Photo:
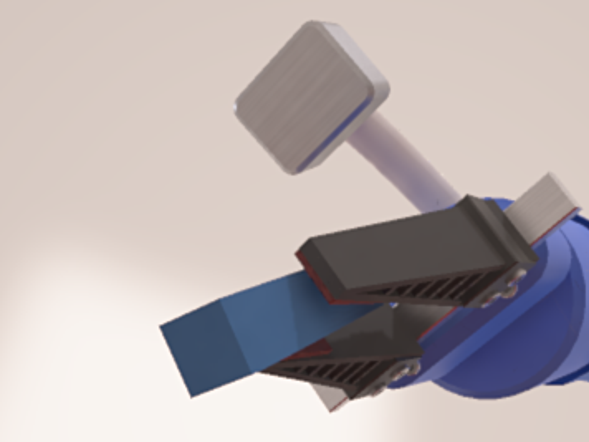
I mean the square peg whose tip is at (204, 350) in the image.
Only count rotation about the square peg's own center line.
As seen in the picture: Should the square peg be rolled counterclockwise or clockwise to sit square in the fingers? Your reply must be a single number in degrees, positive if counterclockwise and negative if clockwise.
+18.1
